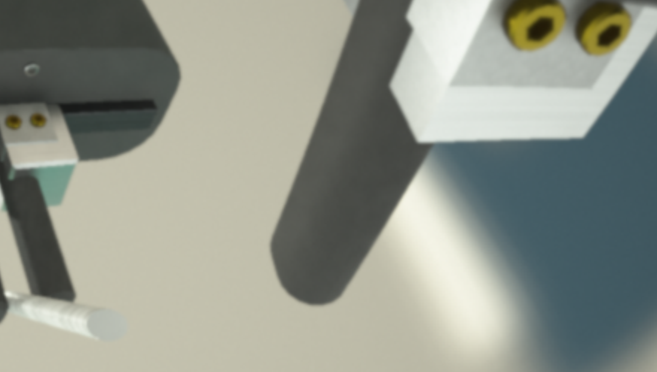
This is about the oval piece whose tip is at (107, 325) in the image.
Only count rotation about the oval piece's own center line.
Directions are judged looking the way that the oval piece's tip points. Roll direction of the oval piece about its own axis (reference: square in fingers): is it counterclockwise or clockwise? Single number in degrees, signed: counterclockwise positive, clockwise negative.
17
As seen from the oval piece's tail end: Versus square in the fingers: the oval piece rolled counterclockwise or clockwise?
Counterclockwise
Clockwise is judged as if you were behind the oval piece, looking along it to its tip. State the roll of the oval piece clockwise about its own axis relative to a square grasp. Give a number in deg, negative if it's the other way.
-17
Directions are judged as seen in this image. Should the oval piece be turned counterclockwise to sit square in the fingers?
Yes
